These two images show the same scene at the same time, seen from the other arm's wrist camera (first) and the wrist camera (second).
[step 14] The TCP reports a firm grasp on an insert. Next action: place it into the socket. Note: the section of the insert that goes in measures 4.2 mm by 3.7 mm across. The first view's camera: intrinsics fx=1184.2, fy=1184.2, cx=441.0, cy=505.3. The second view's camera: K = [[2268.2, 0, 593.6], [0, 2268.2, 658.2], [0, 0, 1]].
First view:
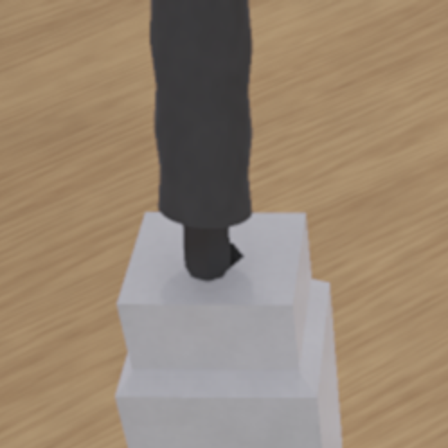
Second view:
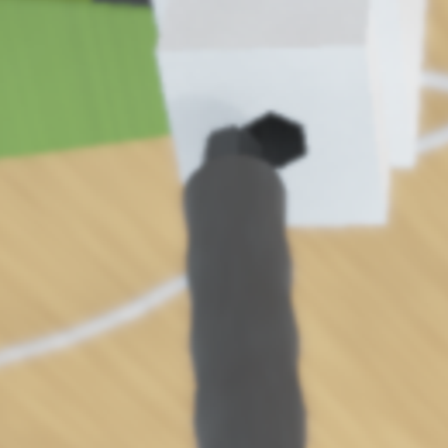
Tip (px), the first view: (206, 273)
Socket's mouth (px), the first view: (215, 256)
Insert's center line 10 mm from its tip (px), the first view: (204, 157)
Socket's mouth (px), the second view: (275, 140)
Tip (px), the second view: (230, 141)
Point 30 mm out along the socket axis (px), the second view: (233, 447)
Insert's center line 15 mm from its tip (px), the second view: (241, 299)
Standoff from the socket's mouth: 0 mm
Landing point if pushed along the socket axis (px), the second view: (230, 138)
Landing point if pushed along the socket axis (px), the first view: (207, 276)

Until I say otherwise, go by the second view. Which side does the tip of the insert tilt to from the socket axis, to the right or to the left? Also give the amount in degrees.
9 degrees left

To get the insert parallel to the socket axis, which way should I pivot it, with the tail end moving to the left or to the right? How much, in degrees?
9 degrees left

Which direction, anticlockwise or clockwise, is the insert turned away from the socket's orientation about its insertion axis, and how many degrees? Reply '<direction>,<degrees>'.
clockwise,18

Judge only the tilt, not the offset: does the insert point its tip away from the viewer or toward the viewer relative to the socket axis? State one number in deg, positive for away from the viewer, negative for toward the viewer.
-4

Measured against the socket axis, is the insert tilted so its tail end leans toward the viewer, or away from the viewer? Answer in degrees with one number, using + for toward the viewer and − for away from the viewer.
-4
